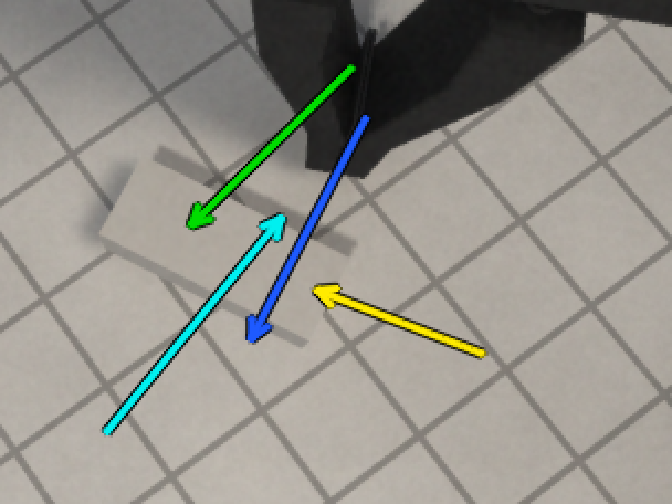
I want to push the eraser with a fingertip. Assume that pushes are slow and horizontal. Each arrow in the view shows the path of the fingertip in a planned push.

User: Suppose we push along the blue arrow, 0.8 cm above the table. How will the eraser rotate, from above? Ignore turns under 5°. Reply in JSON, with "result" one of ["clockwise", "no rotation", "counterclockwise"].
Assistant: {"result": "clockwise"}
